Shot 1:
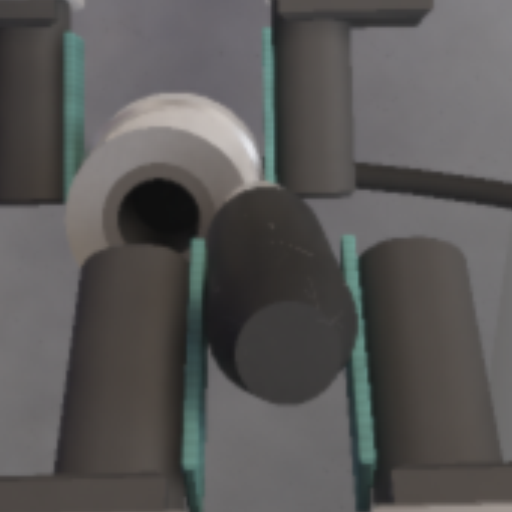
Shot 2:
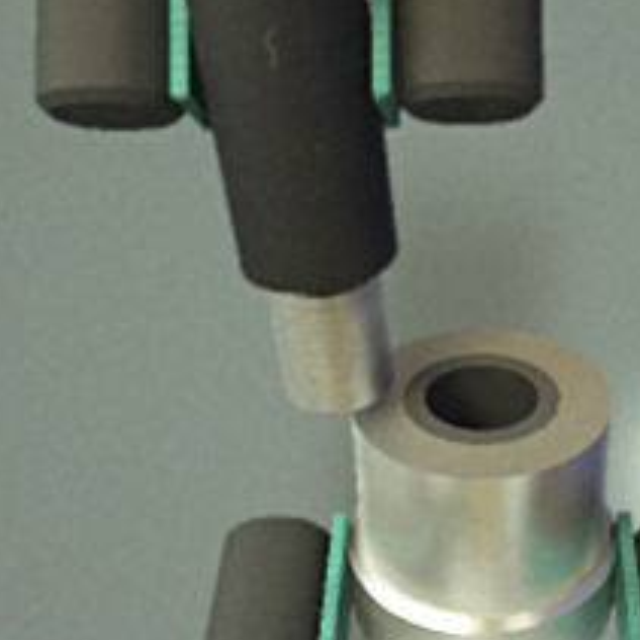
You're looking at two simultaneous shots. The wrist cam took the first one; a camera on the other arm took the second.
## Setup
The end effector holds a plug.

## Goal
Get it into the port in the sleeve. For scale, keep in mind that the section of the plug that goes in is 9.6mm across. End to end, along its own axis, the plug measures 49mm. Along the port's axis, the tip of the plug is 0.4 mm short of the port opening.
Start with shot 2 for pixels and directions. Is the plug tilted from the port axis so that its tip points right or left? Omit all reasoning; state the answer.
Right
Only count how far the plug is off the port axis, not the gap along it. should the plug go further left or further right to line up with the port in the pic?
further right
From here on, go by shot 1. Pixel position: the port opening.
[159, 219]
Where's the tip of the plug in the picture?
[259, 217]
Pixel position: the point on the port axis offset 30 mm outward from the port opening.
[126, 289]
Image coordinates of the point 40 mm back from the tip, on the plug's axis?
[280, 316]
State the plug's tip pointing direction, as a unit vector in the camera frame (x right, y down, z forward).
[-0.07, -0.07, 0.99]
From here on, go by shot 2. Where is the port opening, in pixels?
[481, 396]
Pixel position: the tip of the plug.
[342, 394]
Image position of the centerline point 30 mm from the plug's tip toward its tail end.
[288, 63]
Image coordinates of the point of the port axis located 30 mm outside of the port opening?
[479, 64]
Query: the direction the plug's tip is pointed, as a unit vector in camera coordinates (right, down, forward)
[0.07, 0.83, 0.55]
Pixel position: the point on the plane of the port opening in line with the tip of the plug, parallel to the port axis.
[343, 398]
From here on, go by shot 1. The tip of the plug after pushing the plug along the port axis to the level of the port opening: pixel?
[259, 216]
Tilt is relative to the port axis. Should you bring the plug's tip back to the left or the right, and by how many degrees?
The right, 4°
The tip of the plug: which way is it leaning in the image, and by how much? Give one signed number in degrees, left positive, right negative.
4°
